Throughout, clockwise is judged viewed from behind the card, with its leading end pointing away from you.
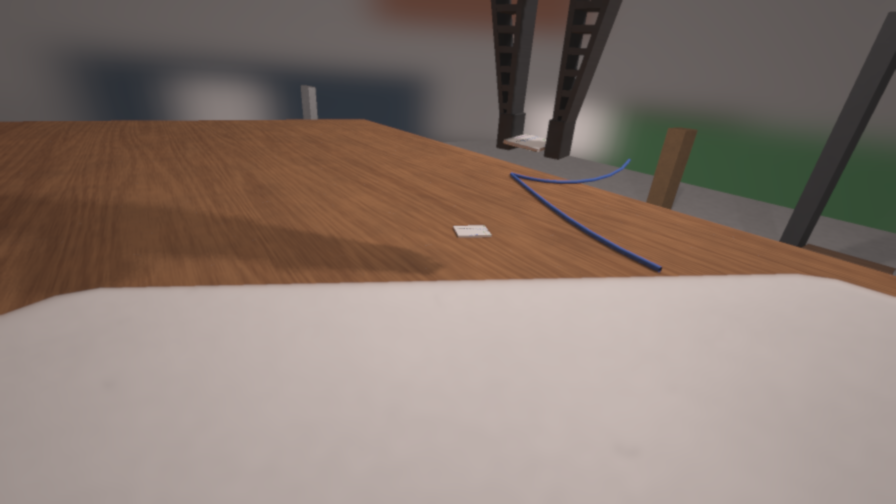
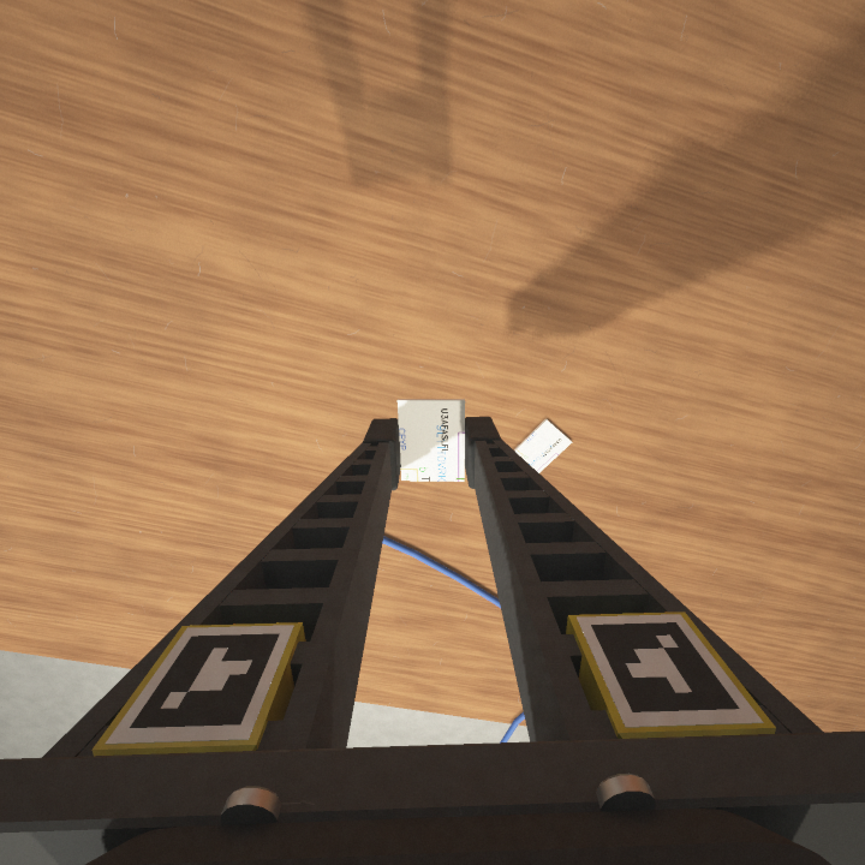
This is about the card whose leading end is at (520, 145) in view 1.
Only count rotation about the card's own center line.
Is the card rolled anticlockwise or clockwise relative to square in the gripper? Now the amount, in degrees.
Anticlockwise, 4°
